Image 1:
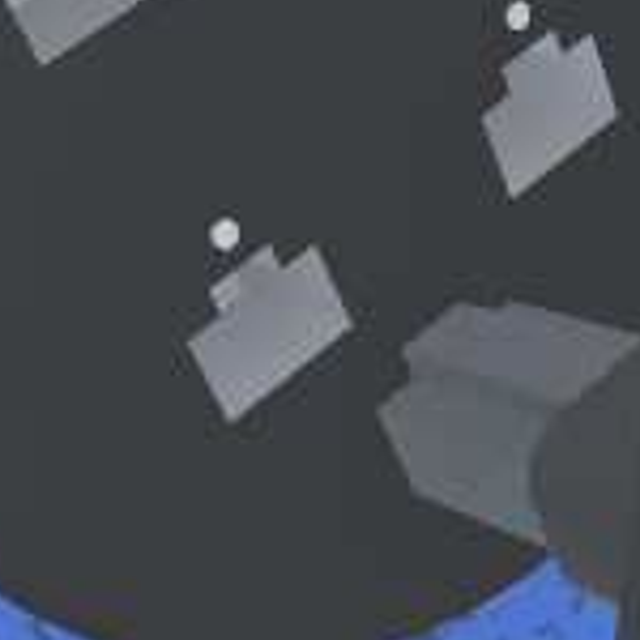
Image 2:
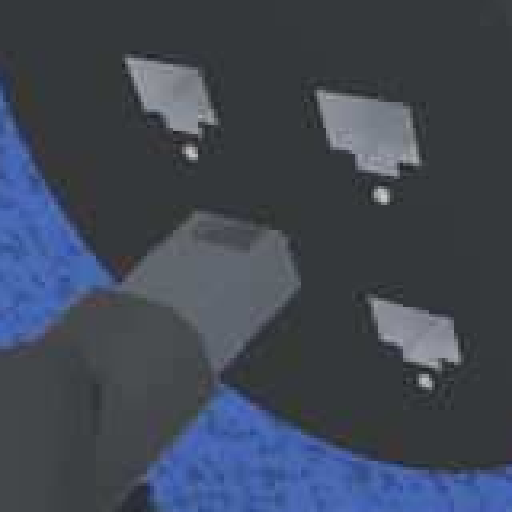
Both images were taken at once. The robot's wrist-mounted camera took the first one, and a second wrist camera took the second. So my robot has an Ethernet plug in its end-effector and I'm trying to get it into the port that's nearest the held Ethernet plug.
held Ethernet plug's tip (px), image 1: (459, 395)
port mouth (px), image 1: (272, 333)
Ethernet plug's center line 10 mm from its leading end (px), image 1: (569, 433)
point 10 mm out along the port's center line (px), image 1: (353, 362)
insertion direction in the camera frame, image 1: [-0.56, -0.28, 0.78]
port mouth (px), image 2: (367, 127)
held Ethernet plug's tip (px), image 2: (249, 246)
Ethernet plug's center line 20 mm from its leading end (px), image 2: (122, 374)
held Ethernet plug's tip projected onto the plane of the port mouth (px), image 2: (367, 129)
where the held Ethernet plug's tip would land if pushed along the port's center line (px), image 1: (272, 330)
